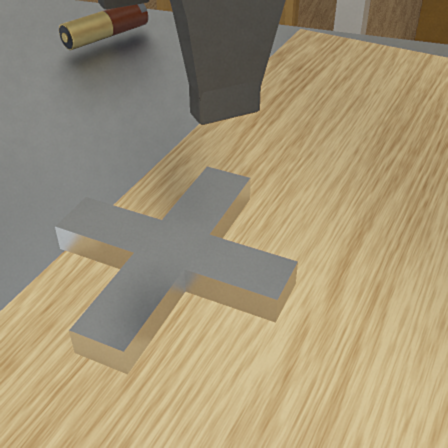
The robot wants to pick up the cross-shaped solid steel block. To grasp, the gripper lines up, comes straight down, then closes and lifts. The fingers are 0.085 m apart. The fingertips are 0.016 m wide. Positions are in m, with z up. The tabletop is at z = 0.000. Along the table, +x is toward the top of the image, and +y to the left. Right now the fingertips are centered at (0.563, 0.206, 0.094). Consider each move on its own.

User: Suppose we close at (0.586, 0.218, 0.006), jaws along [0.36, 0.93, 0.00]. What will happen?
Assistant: It's held firmly, and lifts cleanly.

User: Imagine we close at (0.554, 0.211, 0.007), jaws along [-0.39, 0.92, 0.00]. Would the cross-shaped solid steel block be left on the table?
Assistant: No.

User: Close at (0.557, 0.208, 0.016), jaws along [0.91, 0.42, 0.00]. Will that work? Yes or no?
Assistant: No

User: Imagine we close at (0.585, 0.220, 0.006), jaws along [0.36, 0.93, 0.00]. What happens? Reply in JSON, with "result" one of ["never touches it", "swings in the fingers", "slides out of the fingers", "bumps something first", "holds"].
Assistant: {"result": "holds"}

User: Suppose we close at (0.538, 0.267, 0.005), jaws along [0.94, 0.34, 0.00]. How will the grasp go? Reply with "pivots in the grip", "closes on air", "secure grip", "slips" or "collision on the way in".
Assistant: closes on air

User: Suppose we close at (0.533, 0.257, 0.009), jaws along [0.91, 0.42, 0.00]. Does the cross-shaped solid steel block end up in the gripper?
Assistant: No.
